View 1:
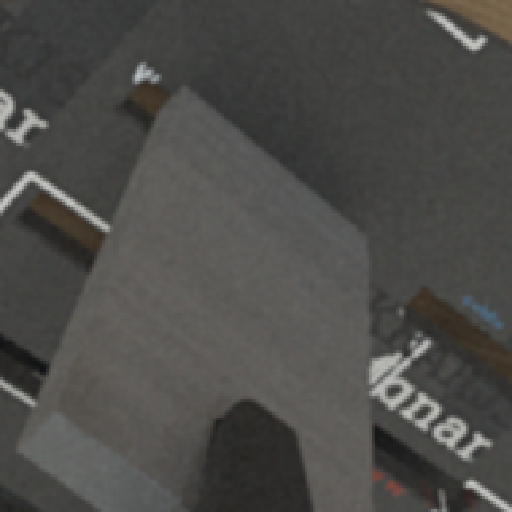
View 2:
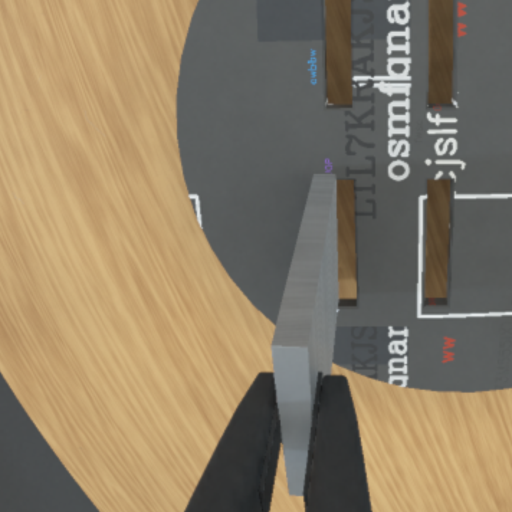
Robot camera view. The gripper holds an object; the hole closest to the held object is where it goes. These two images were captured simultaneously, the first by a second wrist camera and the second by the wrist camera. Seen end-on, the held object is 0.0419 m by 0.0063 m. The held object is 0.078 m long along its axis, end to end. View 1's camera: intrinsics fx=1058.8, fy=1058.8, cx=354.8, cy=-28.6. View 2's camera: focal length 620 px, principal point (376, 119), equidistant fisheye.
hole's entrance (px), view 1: (230, 167)
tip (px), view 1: (265, 174)
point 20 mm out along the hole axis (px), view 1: (222, 233)
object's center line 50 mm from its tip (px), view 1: (232, 367)
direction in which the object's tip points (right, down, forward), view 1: [0.00, -0.30, 0.95]
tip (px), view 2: (326, 239)
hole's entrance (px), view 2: (343, 247)
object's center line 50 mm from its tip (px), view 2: (310, 343)
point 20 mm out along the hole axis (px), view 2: (338, 278)
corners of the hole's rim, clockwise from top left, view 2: (328, 180), (353, 180), (356, 307), (333, 307)
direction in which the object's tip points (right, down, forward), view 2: [0.00, -0.30, 0.95]
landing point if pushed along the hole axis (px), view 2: (327, 234)
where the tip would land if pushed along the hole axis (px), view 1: (266, 164)
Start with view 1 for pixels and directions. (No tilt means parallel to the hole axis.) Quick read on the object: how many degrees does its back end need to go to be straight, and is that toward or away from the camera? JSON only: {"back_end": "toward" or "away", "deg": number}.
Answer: {"back_end": "away", "deg": 2}
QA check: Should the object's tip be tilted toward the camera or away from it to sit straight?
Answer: The tip should be tilted 2° toward the camera.
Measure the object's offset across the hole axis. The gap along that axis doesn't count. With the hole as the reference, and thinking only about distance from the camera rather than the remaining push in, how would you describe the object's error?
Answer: Closer to the camera than the target
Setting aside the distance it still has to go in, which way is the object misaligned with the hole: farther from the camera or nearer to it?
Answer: Nearer
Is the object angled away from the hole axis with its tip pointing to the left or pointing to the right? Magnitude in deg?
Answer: right, 3°
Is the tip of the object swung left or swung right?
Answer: It's swung right.
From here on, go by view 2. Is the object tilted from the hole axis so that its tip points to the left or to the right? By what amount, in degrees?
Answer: left, 1°
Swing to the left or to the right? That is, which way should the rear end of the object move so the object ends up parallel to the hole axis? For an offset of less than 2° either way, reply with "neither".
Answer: neither
